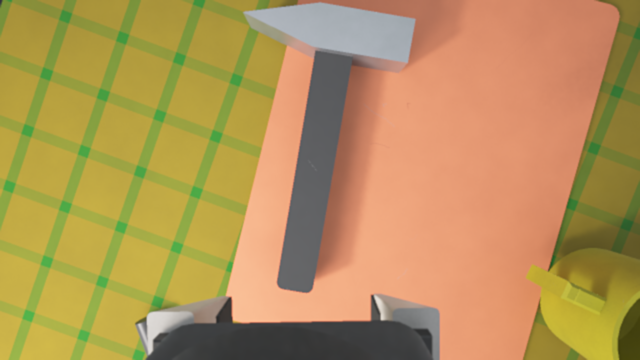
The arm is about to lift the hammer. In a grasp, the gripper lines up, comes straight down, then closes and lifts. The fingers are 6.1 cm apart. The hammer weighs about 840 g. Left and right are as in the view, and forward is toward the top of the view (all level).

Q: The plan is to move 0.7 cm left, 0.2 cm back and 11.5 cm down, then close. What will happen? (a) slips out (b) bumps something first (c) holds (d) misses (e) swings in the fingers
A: d

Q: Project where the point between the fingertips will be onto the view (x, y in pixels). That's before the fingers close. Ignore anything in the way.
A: (300, 252)

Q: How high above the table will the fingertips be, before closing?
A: 2.8 cm
